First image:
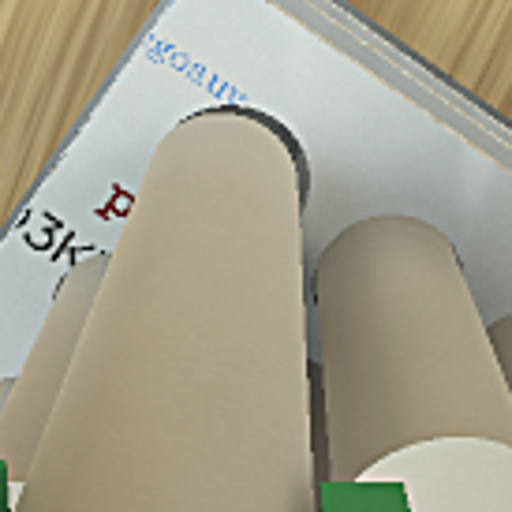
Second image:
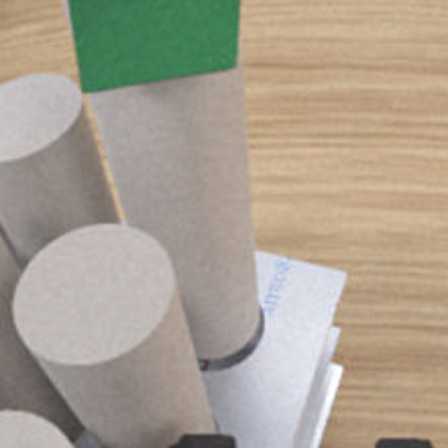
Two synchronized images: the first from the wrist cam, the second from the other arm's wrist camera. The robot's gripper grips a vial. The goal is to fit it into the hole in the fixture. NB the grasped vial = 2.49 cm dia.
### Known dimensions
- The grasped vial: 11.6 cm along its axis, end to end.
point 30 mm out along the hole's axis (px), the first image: (220, 255)
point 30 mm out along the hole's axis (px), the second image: (198, 252)
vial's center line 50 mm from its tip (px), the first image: (197, 331)
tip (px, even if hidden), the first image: (221, 183)
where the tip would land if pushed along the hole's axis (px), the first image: (222, 180)
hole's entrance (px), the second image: (212, 324)

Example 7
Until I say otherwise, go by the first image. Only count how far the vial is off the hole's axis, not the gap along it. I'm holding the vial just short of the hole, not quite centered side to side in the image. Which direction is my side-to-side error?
Leftward.
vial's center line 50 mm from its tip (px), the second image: (183, 179)
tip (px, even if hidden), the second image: (210, 317)
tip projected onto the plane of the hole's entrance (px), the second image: (210, 320)
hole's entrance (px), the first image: (231, 180)
